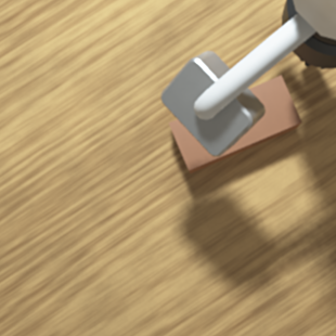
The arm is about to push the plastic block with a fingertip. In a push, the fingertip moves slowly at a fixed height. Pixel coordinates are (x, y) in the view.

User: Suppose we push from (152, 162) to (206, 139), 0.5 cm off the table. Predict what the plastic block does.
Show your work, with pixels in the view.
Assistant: In the view, it goes mostly right.
The center of mass is at (234, 125).
The push's line passes through the center of mass.
Pushing right, through the center of mass, slides it with almost no turn.
Answer: It slides along with almost no turn.
